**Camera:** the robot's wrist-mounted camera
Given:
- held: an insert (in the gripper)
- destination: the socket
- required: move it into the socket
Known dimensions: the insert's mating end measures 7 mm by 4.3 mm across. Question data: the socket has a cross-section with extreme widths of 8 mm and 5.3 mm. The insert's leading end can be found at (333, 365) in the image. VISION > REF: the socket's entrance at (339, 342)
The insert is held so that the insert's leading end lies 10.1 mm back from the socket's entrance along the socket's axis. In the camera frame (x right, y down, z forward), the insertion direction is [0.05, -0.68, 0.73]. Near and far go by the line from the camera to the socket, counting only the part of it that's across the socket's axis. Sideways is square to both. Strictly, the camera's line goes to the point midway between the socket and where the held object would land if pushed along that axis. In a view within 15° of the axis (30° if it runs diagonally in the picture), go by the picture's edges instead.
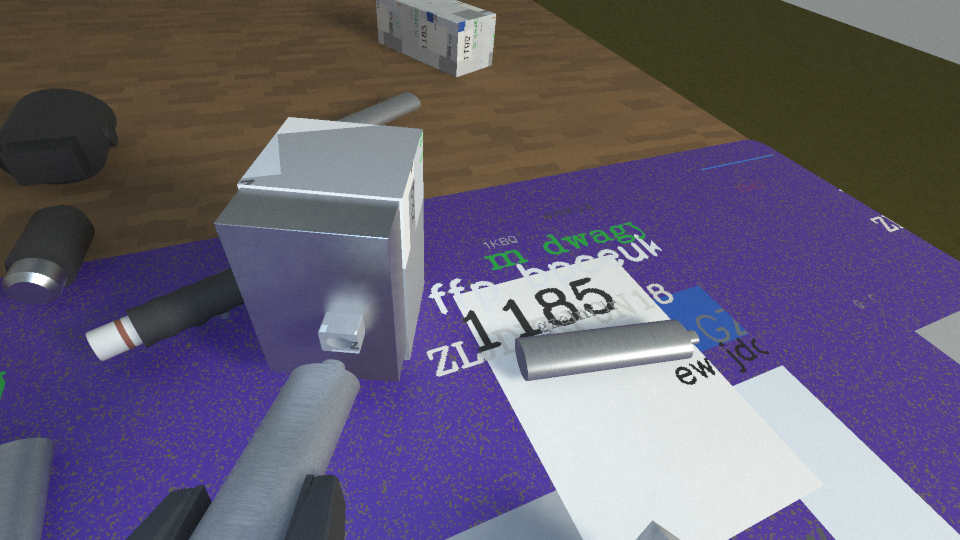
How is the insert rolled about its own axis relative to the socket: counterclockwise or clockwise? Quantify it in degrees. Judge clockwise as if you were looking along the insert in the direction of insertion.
0 degrees
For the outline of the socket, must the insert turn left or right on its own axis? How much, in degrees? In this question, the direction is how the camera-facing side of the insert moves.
0 degrees
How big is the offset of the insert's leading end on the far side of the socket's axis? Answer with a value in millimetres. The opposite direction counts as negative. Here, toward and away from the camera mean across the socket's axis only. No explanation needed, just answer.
-3
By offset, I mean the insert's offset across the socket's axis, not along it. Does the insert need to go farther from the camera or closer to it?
Farther from the camera, by 3 mm.
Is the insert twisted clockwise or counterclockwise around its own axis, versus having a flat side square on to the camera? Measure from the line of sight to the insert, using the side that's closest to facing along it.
Counterclockwise
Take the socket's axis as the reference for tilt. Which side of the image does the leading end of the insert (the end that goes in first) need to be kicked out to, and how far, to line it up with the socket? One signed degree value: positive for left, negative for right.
6°
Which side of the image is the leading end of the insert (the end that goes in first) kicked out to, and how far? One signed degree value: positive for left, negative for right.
-6°
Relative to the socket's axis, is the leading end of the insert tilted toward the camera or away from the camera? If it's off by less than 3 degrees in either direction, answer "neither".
Away
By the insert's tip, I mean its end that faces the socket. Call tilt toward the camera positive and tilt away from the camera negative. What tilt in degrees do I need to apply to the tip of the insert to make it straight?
+14°
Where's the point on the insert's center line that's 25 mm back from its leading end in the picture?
(300, 430)
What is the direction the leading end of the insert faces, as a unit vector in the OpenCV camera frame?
[0.06, -0.46, 0.88]
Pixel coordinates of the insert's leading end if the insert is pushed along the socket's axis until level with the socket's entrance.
(342, 338)
